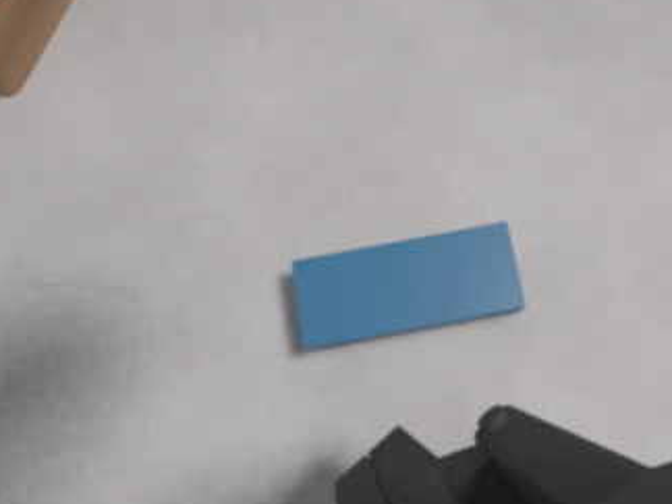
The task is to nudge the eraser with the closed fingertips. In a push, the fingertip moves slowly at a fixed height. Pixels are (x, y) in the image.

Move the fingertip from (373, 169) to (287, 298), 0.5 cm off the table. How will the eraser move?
It slides, and turns counterclockwise by about 30° (seen from above).

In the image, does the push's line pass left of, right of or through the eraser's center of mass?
Left of it

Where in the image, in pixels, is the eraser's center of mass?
(407, 287)

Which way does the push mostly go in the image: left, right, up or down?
down
